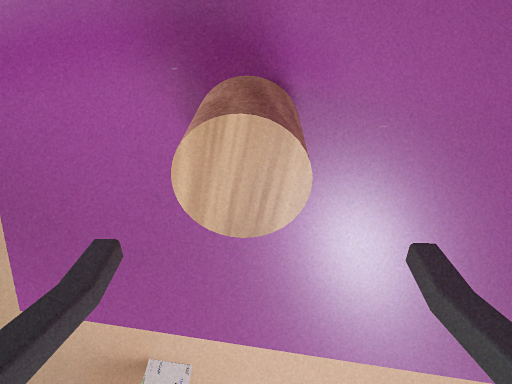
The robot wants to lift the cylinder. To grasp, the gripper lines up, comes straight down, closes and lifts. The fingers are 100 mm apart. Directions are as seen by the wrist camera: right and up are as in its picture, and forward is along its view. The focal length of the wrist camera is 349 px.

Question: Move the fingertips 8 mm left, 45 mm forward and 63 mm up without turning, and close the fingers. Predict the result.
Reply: It slips out as the fingers close.

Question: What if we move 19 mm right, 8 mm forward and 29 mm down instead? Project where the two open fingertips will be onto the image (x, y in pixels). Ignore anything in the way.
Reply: (179, 323) and (450, 328)
